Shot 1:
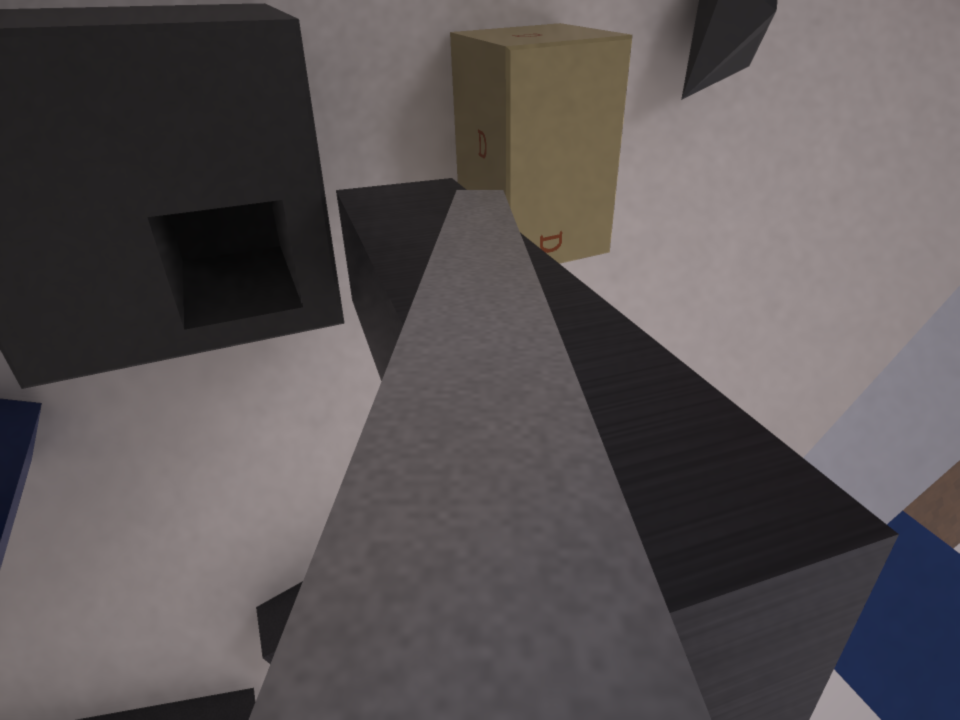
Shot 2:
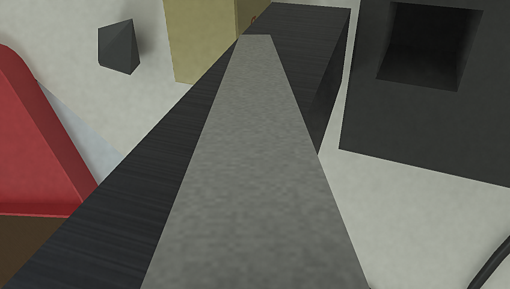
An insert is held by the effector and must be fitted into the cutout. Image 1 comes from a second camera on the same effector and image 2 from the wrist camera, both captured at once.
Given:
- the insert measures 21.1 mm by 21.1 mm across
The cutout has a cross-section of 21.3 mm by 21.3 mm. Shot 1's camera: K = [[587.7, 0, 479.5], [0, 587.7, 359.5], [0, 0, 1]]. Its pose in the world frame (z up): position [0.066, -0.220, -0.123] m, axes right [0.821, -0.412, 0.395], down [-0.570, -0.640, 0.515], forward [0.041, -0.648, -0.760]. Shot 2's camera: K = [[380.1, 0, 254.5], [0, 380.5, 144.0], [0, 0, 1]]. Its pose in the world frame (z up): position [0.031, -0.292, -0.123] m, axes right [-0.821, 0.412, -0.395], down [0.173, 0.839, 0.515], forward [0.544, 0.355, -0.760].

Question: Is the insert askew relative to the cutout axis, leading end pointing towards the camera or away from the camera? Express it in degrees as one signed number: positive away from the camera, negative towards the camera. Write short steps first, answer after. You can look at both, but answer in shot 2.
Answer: If it were straight, the insert would be seen about 24° from end-on
It's seen about 25° from end-on
Its tail end leans 25 - 24 = 1° away from the camera, so its leading end points towards the camera
Answer: -1

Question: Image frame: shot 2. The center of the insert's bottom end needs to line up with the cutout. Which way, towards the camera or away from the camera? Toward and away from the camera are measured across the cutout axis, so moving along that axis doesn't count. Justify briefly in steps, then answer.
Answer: Shot 2: leading end at (308, 43), cutout at (424, 47)
Shot 1: leading end at (400, 240), cutout at (232, 266)
Let g be the gap along the axis, d the offset away from shot 2's camera, and s the offset to the right in shot 2
s ≈ -27.9 mm
In shot 2 it looks 0.7 mm out along the axis: 0.31 g + 0.87 d + 0.38 s = 0.7
In shot 1 it looks -1.3 mm out along the axis: 0.39 g - 0.88 d - 0.25 s = -1.3
Solving: g = 4.5 mm, d = 11.4 mm
Answer: towards

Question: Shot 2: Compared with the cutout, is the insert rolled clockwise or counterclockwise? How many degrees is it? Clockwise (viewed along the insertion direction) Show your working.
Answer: Across its leading end, its midline runs from (272, 39) to (346, 47)
Matched to the cutout, that would run from (272, 39) to (346, 47)
So it's rolled about 0°
Answer: 0°
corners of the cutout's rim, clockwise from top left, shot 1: (147, 217), (282, 199), (303, 307), (184, 329)
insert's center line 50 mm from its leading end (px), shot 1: (489, 371)
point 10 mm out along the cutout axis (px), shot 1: (236, 290)
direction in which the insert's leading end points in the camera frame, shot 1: [-0.32, -0.48, 0.82]
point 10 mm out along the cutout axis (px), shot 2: (422, 61)
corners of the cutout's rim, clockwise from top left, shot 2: (390, 1), (483, 10), (456, 92), (375, 79)
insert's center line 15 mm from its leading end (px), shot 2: (295, 66)
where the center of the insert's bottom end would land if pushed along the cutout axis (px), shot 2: (312, 38)
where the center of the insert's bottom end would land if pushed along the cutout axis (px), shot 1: (394, 232)
